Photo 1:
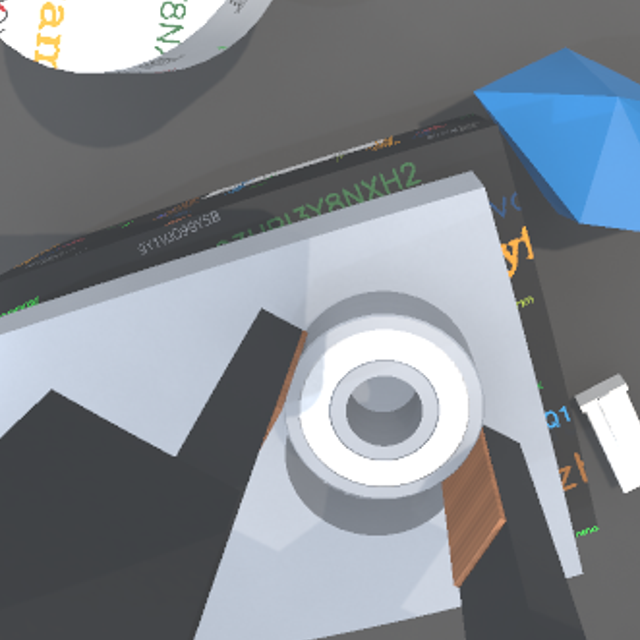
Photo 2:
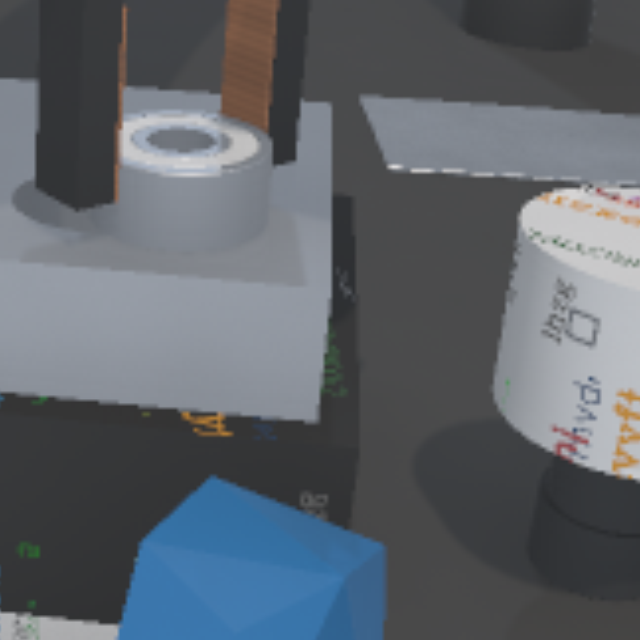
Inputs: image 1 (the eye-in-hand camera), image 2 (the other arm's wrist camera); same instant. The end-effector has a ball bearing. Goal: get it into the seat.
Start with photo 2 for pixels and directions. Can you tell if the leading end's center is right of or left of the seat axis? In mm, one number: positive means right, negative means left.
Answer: 13
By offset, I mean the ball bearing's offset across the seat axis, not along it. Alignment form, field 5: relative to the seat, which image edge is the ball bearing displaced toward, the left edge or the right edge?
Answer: Right edge
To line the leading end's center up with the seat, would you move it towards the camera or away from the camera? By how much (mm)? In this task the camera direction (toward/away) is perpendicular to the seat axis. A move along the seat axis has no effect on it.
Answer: 7 mm away
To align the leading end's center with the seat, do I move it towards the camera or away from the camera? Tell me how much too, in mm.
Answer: 7 mm away
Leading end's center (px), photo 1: [382, 380]
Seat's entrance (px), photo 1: [374, 458]
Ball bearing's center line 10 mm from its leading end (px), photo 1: [384, 404]
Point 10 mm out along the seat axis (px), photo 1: [373, 487]
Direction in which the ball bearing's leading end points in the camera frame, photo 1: [-0.02, -0.26, 0.97]
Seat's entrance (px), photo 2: [101, 199]
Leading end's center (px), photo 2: [178, 213]
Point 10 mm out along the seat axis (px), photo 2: [103, 142]
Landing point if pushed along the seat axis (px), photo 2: [178, 217]
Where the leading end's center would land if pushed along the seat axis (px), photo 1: [383, 378]
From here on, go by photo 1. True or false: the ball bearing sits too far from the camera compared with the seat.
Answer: False
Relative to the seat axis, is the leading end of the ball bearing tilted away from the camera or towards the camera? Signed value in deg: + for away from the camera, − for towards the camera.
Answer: 0
